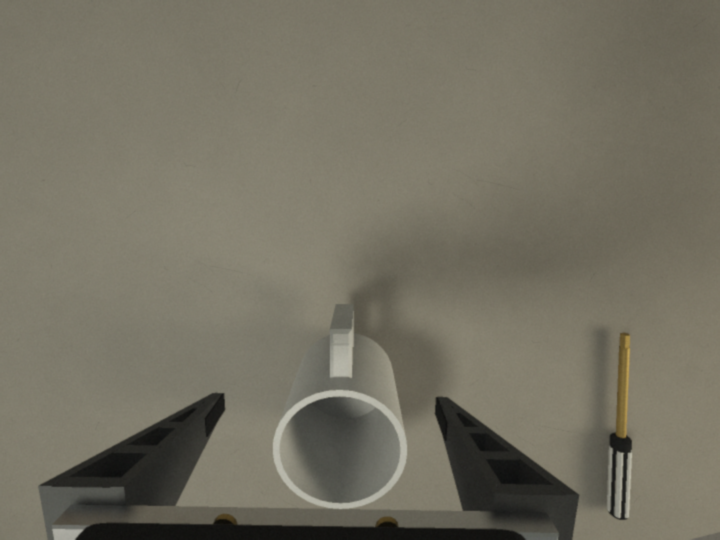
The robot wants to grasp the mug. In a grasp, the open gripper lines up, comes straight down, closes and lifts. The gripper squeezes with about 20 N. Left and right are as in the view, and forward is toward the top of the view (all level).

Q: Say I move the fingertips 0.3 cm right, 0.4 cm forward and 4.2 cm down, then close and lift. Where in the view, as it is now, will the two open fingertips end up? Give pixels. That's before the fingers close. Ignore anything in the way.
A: (261, 347) and (423, 350)

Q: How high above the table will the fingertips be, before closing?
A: 8.0 cm

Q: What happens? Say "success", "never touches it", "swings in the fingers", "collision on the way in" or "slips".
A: never touches it

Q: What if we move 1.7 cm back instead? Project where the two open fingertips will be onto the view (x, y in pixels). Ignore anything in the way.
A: (228, 440) and (433, 444)

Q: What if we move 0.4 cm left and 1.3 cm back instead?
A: (217, 430) and (424, 434)
